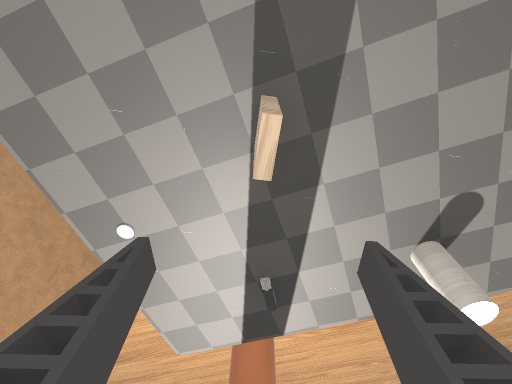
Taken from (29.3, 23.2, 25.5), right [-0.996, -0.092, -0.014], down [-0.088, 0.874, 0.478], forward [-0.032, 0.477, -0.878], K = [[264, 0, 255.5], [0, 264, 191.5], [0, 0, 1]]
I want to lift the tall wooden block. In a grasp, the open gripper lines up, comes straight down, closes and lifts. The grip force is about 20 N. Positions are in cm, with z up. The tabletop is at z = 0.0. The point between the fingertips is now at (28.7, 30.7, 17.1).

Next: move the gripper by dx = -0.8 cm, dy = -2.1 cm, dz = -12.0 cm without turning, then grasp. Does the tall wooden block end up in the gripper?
Yes.
